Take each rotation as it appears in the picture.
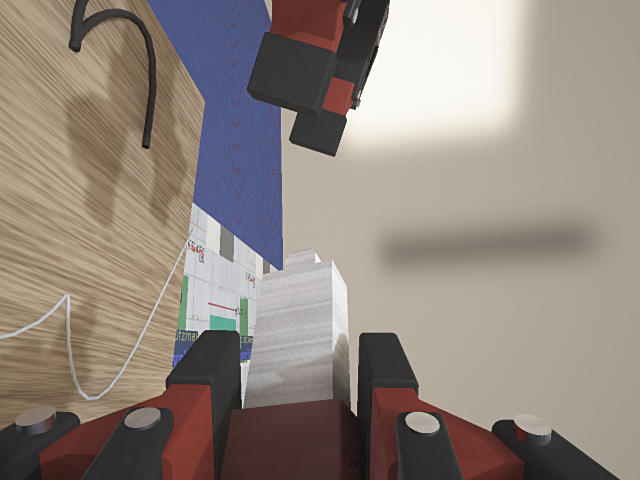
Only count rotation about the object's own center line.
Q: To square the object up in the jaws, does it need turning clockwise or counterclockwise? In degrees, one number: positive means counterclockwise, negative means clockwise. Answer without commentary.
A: -20
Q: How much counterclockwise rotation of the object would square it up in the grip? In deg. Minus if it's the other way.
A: -20
